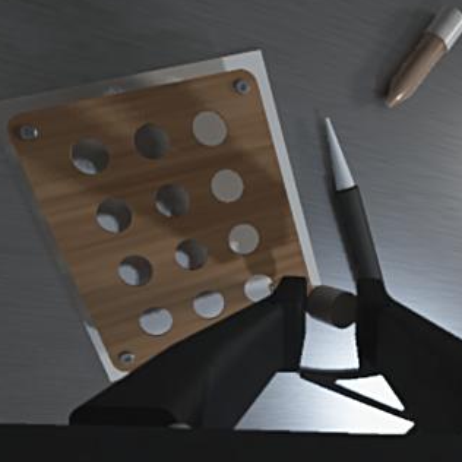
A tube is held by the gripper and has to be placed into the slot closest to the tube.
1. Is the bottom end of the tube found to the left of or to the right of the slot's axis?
right
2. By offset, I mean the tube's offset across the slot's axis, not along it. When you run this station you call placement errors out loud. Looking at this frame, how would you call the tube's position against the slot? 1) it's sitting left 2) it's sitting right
2
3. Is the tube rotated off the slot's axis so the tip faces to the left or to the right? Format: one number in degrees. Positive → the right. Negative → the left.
-21
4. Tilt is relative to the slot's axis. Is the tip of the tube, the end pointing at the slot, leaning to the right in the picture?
No
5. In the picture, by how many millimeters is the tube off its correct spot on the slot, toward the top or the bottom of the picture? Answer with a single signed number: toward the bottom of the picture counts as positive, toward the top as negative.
-1.1 mm
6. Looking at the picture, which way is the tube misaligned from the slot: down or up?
Up
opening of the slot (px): (259, 288)
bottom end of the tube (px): (270, 286)
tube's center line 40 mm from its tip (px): (338, 308)
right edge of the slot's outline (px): (274, 287)
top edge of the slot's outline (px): (258, 274)
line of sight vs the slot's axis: 15 deg
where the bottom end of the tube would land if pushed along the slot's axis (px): (270, 285)
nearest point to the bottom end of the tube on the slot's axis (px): (260, 290)
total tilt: 21 deg
